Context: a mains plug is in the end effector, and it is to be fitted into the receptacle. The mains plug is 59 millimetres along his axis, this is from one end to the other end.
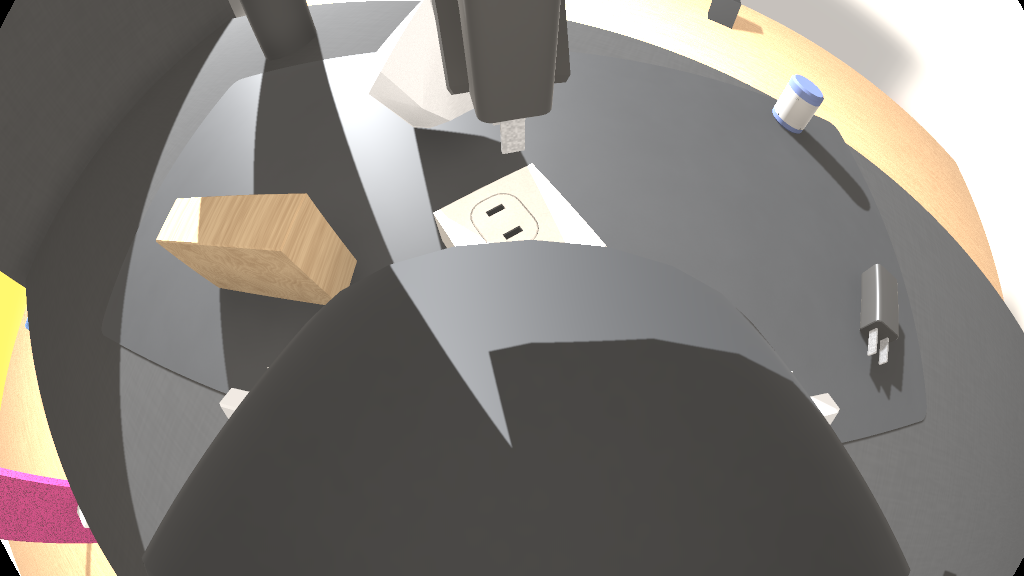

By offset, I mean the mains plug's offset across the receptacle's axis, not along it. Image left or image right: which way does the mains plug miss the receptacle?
Image right

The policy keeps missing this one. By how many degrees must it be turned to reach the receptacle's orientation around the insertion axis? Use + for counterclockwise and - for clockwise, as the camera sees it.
19.1°
